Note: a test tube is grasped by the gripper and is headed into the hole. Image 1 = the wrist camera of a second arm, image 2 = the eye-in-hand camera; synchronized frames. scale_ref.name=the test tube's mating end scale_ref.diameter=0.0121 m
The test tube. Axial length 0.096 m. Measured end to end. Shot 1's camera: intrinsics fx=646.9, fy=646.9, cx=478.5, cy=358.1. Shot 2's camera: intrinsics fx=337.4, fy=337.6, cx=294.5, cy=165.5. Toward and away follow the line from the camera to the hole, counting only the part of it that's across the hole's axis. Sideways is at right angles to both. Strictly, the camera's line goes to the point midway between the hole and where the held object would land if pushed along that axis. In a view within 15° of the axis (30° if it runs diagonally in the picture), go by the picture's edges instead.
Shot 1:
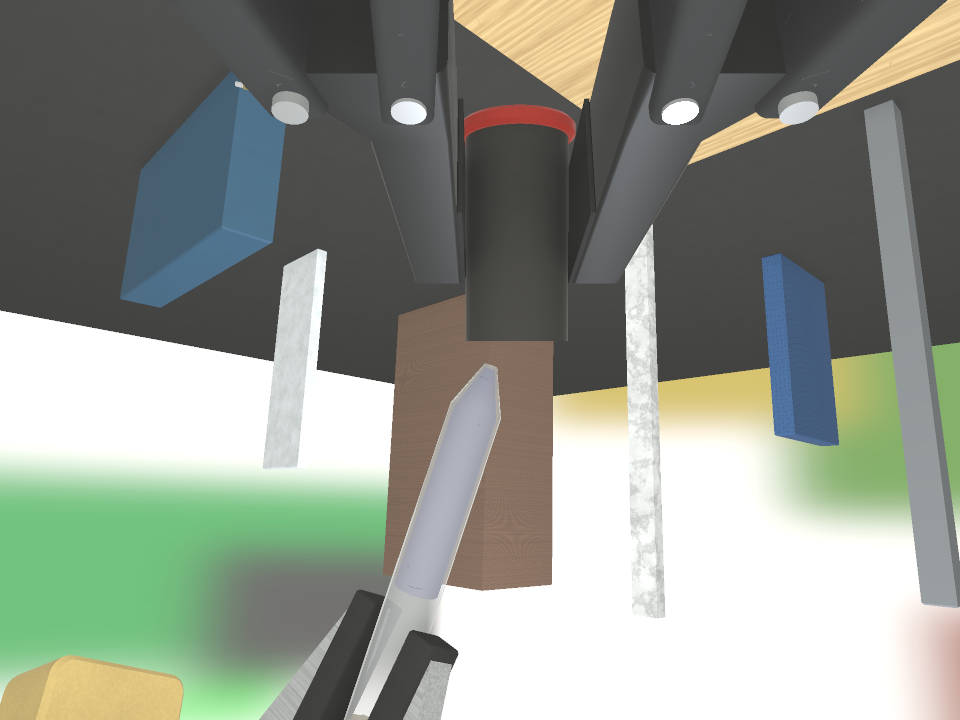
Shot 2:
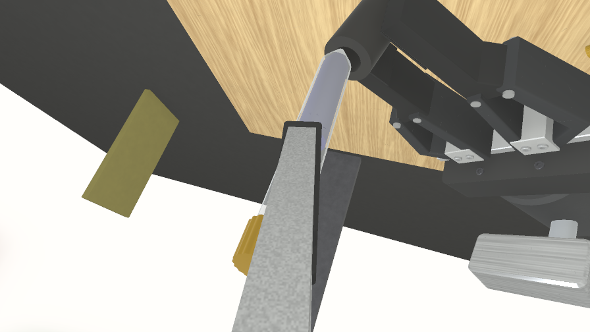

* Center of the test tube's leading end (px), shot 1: (490,365)
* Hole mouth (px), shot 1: (516,341)
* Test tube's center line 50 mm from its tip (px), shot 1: (420,576)
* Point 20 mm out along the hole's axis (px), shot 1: (516,431)
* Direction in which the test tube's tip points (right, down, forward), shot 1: [0.32, -0.95, 0.07]
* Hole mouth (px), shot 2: (347,59)
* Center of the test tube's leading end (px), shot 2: (340,52)
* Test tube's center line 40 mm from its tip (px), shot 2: (318,113)
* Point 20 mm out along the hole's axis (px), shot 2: (324,89)
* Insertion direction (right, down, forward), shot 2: [0.52, -0.74, 0.42]
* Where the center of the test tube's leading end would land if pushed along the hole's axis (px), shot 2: (346,43)
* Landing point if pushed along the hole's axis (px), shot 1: (490,341)
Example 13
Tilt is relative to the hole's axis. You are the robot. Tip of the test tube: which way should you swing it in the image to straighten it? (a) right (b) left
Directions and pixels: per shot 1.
b
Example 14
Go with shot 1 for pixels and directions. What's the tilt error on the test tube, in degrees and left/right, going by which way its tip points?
18° right
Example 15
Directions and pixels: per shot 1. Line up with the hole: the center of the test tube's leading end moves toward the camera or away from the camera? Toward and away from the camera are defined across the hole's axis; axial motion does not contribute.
Toward
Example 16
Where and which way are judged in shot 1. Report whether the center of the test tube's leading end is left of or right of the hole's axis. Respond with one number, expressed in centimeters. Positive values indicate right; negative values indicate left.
-0.57
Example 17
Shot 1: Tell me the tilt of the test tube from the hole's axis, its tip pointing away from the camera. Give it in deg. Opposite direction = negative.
6
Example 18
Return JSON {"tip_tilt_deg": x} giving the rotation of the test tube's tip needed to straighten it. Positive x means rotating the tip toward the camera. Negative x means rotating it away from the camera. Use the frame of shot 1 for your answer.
{"tip_tilt_deg": 6}
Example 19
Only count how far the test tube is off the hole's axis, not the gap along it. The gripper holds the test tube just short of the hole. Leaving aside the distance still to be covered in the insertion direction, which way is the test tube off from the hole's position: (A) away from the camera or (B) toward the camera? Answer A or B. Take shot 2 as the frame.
B
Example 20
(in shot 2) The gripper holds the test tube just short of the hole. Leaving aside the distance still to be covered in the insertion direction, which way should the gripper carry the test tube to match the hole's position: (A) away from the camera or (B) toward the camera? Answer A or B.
A
